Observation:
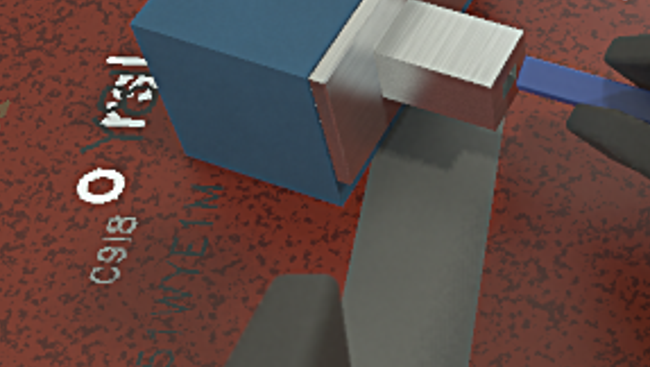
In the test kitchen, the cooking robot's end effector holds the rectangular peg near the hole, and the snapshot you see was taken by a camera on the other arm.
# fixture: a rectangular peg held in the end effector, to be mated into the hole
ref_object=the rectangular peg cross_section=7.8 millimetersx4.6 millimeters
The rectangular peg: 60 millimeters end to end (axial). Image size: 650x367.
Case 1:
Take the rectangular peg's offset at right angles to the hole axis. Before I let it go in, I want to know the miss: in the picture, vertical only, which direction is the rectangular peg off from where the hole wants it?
Up
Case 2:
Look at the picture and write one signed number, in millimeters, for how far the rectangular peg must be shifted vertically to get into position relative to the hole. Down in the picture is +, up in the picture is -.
+3 mm
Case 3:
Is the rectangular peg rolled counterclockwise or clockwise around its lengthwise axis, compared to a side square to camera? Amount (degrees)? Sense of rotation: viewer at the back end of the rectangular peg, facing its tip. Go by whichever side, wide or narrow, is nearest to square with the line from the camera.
Hard to tell from this view: somewhere between 27 degrees clockwise and 5 degrees counterclockwise. I'd look again from closer, or from another side.
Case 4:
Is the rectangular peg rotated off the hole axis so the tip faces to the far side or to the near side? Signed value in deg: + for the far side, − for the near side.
-2
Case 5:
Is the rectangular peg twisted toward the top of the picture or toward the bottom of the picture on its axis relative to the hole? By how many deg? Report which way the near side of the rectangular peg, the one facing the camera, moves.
Unclear from this view: somewhere between 10 degrees down and 43 degrees down. A closer look or another angle would help.
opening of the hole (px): [509, 81]
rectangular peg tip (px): [522, 72]
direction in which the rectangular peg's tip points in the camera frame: [-0.94, -0.29, 0.18]
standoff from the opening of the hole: 2 mm
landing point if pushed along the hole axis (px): [512, 70]
